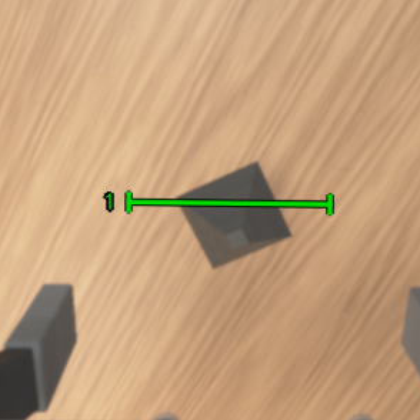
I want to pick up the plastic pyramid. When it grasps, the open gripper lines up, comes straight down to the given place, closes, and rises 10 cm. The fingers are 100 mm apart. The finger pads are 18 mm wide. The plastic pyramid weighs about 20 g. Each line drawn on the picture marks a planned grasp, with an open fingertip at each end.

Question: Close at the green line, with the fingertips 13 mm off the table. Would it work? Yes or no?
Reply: No
